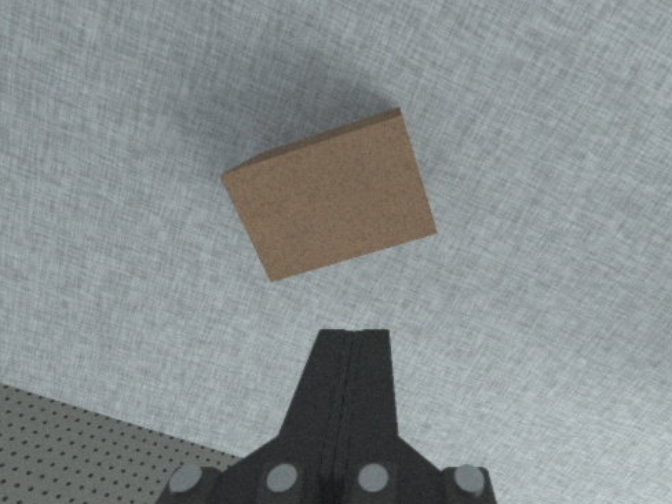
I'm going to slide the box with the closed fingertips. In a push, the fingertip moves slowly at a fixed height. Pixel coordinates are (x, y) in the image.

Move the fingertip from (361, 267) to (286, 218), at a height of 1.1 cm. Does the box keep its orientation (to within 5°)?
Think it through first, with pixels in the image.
In the image, it goes mostly left.
The center of mass is at (339, 189). Projected to the push's height, it's at (343, 180).
The push's line passes below the center of mass.
Pushing left, below the center of mass, turns it clockwise.
Answer: No
